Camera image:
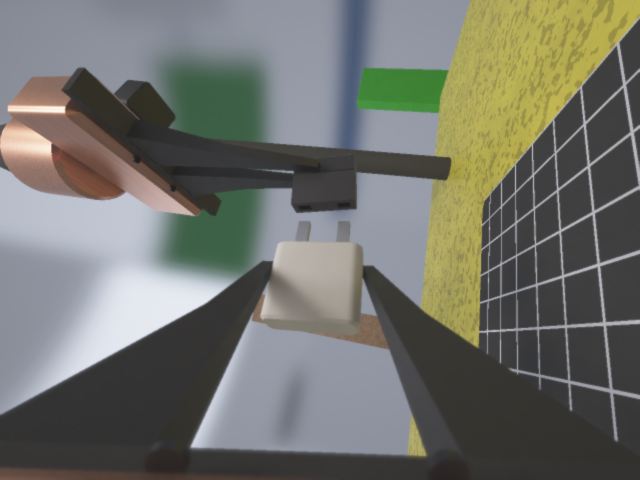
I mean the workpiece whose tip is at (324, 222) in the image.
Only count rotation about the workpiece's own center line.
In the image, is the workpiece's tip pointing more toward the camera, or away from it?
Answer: away
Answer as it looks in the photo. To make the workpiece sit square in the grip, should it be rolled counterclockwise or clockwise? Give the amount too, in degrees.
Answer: clockwise, 10.6°
